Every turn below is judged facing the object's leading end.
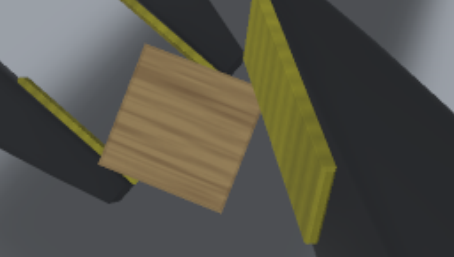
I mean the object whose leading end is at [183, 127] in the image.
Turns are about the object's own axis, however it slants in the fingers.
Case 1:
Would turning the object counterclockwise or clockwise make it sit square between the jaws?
Clockwise
